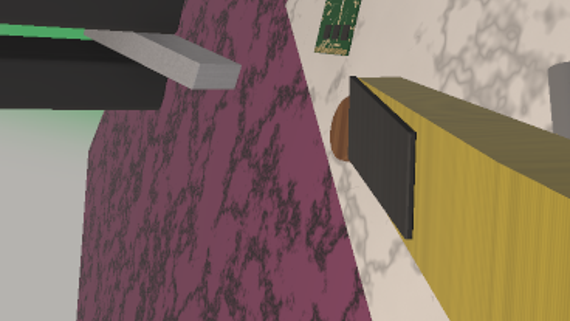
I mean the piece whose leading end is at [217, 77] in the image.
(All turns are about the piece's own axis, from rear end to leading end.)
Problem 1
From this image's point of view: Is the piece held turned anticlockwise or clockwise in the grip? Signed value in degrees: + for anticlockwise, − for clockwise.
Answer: -7
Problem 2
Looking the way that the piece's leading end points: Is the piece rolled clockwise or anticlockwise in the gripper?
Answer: anticlockwise
